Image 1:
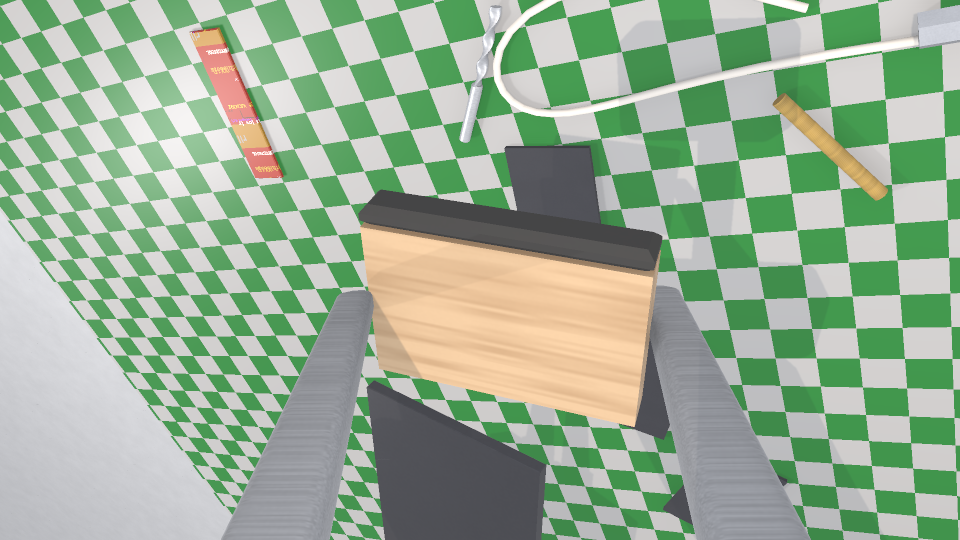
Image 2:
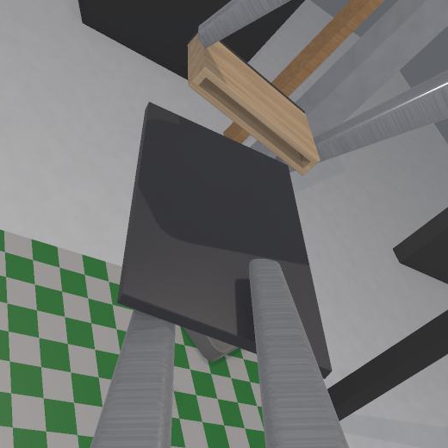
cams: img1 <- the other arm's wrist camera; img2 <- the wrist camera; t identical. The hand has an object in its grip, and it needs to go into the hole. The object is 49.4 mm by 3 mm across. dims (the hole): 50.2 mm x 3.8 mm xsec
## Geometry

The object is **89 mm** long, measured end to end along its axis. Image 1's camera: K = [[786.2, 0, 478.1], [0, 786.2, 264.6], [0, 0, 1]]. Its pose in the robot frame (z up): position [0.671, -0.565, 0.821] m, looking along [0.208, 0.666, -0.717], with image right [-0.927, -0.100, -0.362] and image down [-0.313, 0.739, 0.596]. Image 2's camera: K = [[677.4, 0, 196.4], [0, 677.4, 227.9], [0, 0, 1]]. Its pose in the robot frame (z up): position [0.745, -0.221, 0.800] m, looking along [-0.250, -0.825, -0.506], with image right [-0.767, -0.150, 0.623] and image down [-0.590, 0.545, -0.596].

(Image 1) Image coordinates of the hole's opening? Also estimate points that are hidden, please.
(507, 383)
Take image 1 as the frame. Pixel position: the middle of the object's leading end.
(451, 423)
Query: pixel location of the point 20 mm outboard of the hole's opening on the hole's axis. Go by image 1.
(507, 448)
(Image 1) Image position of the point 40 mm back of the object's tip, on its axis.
(455, 528)
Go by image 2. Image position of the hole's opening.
(256, 125)
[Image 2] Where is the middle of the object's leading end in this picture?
(218, 137)
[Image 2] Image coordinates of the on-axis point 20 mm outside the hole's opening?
(262, 154)
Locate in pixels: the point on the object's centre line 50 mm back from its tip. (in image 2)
(223, 229)
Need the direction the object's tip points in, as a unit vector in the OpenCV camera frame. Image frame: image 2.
[0.00, -0.58, 0.81]
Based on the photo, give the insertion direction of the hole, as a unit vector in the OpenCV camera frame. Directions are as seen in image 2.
[-0.02, -0.59, 0.81]
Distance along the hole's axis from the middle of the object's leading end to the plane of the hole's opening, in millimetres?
21.0 mm
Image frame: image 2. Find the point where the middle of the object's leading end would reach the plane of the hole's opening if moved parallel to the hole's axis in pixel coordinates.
(215, 107)
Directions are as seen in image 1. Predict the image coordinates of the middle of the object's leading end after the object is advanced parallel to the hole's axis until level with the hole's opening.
(447, 356)
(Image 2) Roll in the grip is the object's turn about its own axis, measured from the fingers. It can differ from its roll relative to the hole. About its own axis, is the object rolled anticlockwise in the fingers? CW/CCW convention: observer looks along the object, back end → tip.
no
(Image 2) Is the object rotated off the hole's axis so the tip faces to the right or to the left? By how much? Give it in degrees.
right, 1°
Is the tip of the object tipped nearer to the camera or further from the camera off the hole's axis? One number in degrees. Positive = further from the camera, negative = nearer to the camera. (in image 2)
1
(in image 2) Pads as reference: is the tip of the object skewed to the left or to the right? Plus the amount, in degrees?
0°
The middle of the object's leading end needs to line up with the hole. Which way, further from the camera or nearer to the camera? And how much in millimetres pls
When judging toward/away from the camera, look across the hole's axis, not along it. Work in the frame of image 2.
further, 8.8 mm
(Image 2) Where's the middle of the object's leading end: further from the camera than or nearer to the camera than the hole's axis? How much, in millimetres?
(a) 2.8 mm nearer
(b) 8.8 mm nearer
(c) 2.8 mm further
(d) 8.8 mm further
b
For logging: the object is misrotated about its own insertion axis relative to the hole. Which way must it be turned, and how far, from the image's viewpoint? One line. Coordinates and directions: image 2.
clockwise 14 degrees
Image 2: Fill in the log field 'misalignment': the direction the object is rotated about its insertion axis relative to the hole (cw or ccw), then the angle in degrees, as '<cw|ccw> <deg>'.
ccw 14
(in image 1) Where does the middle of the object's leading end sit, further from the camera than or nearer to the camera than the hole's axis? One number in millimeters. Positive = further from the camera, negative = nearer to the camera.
9.4
